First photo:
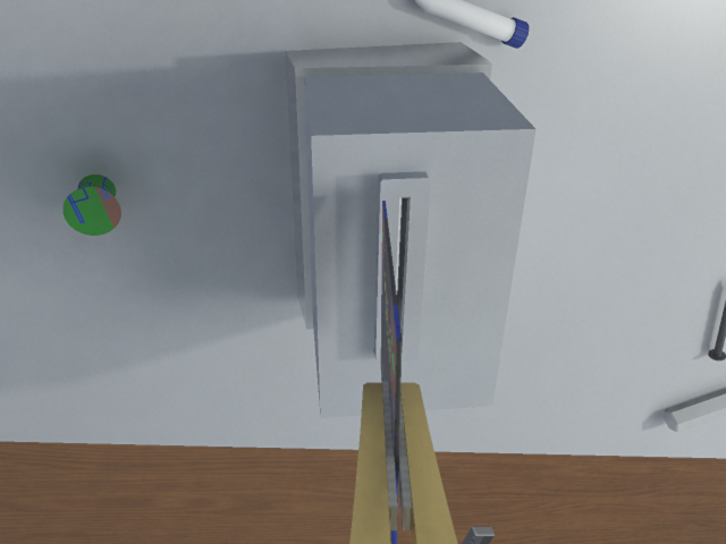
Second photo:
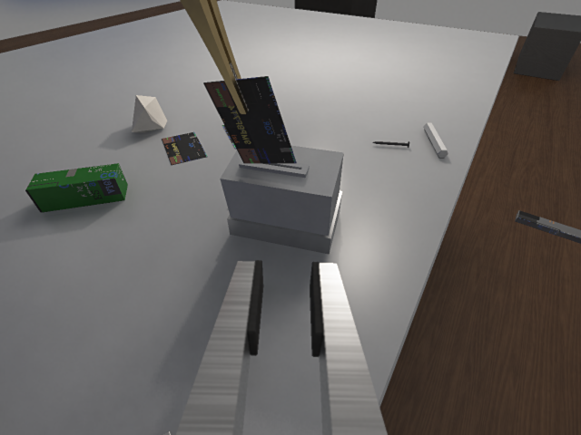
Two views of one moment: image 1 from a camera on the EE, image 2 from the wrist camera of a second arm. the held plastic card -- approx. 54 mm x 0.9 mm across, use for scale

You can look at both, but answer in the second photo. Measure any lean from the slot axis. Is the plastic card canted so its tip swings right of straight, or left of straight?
Right
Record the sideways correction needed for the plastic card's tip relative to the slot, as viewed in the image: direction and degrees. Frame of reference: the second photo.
Left, 12.6°
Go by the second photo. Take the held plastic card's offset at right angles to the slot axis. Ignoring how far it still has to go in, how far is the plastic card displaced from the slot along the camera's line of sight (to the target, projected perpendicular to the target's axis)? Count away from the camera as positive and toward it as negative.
-5.7 mm
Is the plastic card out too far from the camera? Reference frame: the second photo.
No
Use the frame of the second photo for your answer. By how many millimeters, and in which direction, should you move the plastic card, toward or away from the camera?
5.7 mm away from the camera
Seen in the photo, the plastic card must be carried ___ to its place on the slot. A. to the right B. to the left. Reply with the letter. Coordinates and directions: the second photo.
A
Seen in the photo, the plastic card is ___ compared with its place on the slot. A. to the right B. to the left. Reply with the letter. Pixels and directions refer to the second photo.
B
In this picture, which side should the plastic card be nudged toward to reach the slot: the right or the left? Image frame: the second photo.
It should be nudged toward the right.
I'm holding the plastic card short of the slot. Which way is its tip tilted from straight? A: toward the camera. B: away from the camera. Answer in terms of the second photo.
B
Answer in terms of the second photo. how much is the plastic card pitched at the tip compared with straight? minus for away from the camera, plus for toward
-2.0°
